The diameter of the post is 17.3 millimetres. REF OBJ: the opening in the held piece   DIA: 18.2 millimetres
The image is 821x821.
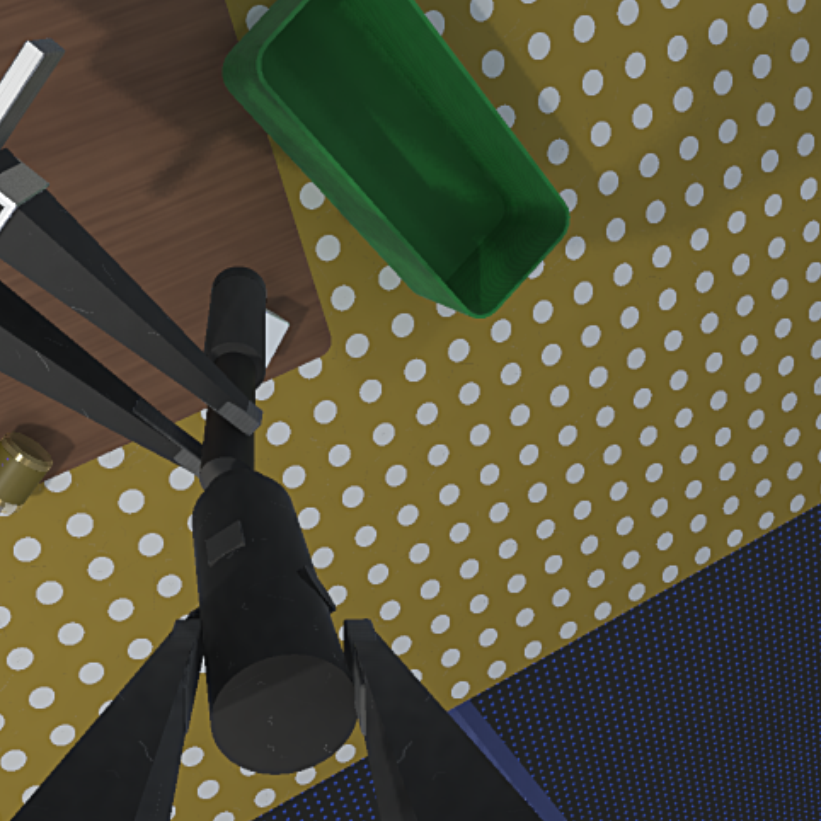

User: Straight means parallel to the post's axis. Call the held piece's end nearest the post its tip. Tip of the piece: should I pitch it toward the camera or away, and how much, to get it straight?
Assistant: Toward, 12°
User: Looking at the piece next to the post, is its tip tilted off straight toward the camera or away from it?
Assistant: Its tip is tilted off away from the camera.
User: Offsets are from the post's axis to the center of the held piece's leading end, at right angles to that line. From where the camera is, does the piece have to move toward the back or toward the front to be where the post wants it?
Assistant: back
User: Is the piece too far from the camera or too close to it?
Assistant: Too close to the camera, by 1.6 mm.
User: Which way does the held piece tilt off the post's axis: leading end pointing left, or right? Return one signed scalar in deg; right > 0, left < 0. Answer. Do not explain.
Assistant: -7
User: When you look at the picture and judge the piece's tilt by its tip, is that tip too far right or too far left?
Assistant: The tip is too far left.
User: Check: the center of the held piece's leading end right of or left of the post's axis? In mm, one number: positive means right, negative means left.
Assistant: +4.3
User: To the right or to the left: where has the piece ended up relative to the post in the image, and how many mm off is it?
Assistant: To the right, 4.3 mm
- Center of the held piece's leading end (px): (239, 500)
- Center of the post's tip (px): (226, 478)
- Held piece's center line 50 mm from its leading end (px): (262, 607)
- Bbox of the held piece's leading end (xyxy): [203, 467, 275, 532]
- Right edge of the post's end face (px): (254, 480)
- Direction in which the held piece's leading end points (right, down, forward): [-0.12, -0.31, 0.94]
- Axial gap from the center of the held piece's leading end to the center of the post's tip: 11.4 mm
